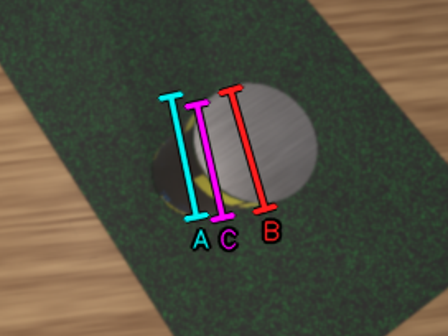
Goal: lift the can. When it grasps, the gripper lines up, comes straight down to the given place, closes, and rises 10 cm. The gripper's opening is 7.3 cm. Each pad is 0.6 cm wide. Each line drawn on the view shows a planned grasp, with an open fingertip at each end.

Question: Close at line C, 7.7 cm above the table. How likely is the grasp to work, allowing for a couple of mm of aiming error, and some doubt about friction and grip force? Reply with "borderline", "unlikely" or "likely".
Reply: likely
